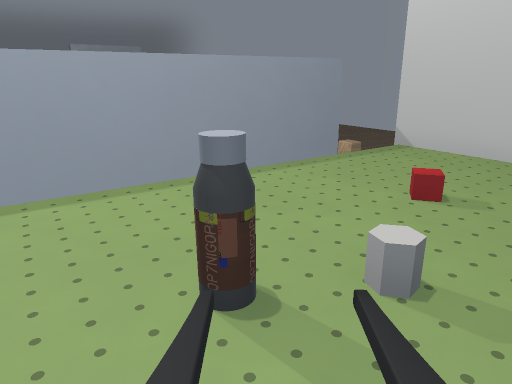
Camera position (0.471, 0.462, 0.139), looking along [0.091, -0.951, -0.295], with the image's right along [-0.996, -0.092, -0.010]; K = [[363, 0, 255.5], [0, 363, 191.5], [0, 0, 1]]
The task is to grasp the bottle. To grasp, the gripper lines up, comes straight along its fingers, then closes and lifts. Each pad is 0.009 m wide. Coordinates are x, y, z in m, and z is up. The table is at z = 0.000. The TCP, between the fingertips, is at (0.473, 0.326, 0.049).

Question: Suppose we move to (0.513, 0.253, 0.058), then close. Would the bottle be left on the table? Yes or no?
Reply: No

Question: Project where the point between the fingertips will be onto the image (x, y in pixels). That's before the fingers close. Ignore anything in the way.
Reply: (221, 216)

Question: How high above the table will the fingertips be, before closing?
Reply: 0.058 m

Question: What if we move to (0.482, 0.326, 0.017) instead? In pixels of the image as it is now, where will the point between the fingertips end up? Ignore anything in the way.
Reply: (261, 358)

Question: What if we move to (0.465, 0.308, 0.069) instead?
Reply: (301, 237)

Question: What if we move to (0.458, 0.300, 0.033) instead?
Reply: (313, 297)

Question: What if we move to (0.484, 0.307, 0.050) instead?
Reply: (260, 272)

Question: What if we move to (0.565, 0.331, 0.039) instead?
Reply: (76, 313)

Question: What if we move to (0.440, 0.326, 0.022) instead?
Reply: (355, 353)

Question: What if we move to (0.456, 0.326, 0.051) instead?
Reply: (323, 294)

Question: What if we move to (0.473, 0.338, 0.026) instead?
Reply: (282, 363)
